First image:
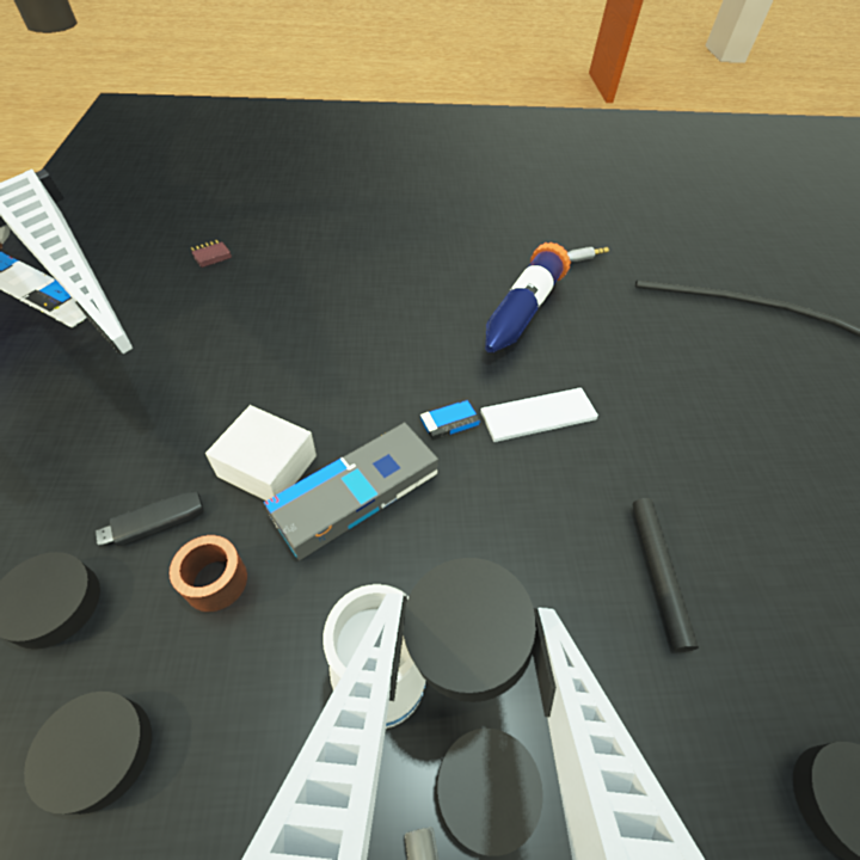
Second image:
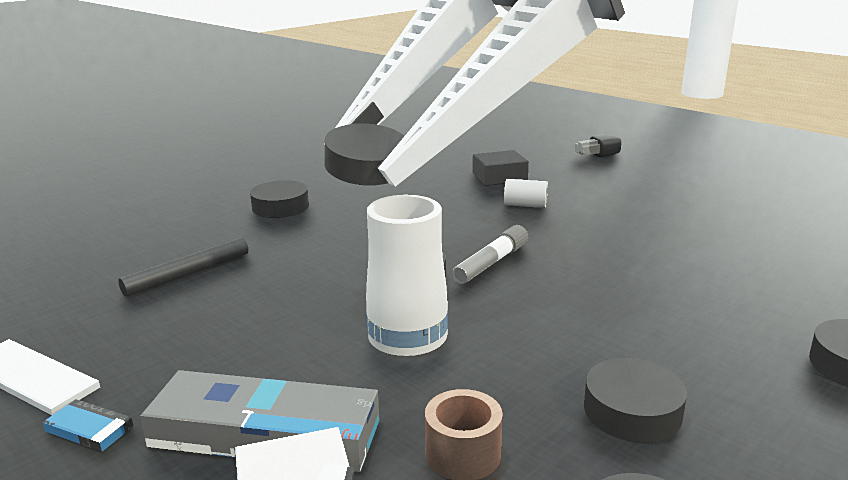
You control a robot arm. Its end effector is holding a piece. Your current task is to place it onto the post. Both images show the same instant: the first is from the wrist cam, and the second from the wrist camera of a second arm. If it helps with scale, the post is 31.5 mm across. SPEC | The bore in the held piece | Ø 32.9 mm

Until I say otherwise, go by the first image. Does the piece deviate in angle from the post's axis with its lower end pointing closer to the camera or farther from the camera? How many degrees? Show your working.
Lower end at (471, 633)
10 mm back along its center line: (468, 622)
If it were straight, that would be at (475, 622)
The difference has a component of 0.0 px farther from the camera
At about 3.63 px/mm, that's 0.0 / 3.63 = 0.0 mm
Its top leans asin(0.0 / 10) = 0° that way
Answer: 0°
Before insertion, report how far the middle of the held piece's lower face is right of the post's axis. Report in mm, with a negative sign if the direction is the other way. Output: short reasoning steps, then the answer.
Lower end at (471, 633), post at (374, 633)
Gap along the axis ≈ 11.0 mm
Pushed straight on, it lands at (467, 643)
Its miss has a component of 93.3 px right
Scale that way ≈ 3.21 px/mm
Offset = 93.3 / 3.21 = 29.1 mm
Answer: 29.1
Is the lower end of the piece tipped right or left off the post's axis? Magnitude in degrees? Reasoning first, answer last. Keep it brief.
Lower end at (471, 633)
10 mm back along its center line: (468, 622)
If it were straight, that would be at (475, 622)
The difference has a component of 6.6 px left
At about 3.59 px/mm, that's 6.6 / 3.59 = 1.8 mm
Its top leans asin(1.8 / 10) = 10° that way, so its lower end points right
Answer: 10° right
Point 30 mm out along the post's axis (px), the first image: (370, 600)
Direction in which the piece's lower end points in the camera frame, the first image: [0.13, 0.61, 0.78]
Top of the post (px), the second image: (404, 207)
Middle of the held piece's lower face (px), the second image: (365, 165)
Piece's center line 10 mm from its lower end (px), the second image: (366, 145)
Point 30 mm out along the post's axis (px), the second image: (402, 138)
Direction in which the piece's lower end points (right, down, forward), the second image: [-0.09, 0.83, 0.54]
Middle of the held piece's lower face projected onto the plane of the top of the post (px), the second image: (366, 188)
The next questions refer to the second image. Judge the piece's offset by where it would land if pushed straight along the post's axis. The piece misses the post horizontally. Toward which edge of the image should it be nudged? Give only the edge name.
right
